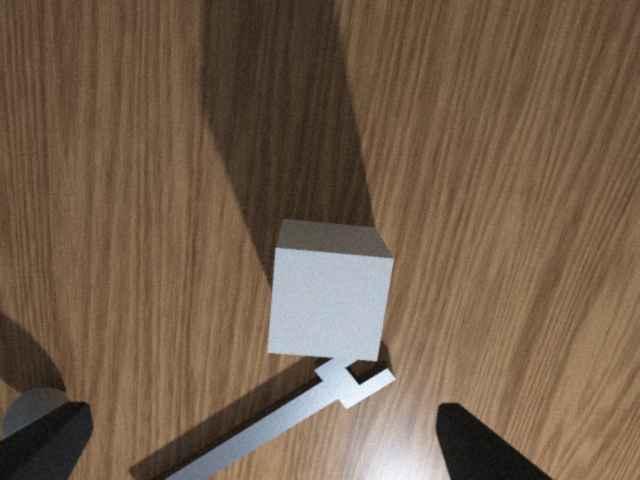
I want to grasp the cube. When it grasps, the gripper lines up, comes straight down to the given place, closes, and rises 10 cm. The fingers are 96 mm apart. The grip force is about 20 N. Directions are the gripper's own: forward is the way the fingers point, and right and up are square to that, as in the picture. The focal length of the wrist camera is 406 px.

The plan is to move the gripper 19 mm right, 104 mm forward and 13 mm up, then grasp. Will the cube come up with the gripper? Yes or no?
Yes

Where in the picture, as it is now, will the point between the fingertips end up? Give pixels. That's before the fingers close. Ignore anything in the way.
(323, 252)

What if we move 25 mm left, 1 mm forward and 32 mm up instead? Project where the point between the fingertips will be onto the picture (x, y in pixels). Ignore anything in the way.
(168, 309)

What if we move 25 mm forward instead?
(274, 363)

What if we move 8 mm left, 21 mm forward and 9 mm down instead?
(250, 395)

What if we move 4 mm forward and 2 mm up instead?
(268, 400)

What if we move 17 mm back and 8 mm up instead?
(258, 440)

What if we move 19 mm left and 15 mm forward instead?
(210, 382)

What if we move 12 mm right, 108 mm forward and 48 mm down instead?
(307, 352)
